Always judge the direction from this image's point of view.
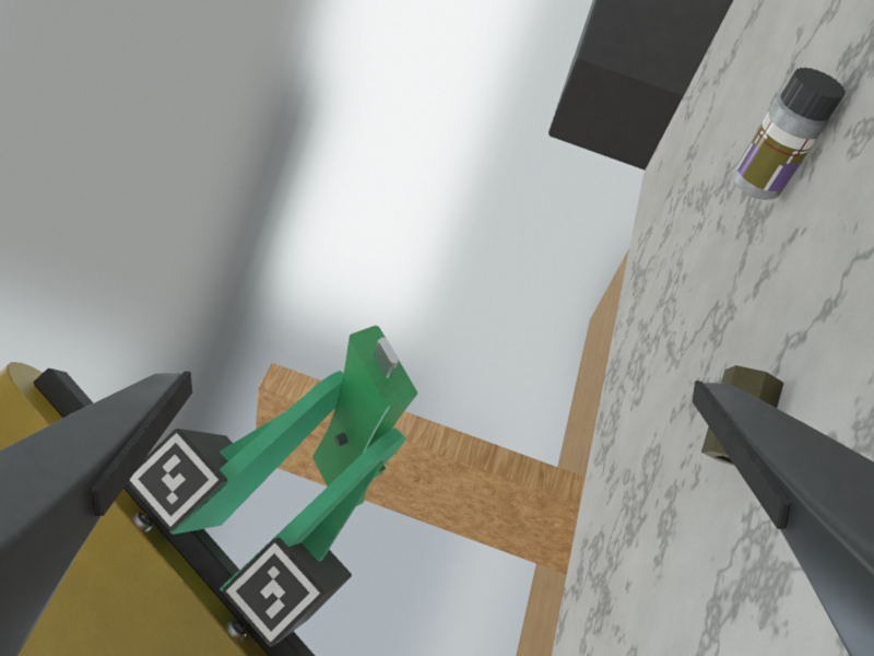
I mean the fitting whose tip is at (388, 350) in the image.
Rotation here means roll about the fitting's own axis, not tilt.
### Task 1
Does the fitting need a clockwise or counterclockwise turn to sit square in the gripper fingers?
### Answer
Counterclockwise
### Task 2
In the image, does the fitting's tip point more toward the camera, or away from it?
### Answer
Toward
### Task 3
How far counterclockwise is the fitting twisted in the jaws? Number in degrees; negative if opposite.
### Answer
-16
